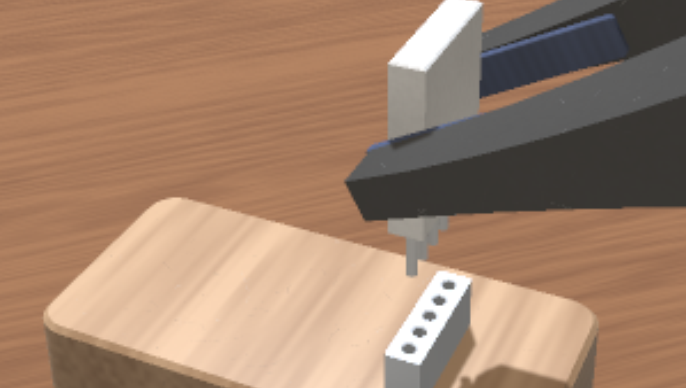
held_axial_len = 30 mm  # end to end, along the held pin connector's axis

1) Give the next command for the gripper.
It's lined up and straight, so push it straight in.
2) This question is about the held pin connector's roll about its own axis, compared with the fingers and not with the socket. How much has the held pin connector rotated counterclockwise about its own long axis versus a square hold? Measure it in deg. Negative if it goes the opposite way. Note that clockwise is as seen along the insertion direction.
0
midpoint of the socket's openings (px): [429, 315]
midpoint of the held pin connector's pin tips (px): [432, 242]
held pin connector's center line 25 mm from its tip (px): [436, 66]
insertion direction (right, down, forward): [0.02, 0.88, 0.47]
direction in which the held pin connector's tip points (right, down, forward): [0.02, 0.88, 0.47]
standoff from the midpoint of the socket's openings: 11.5 mm
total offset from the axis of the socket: 0.2 mm
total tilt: 0°
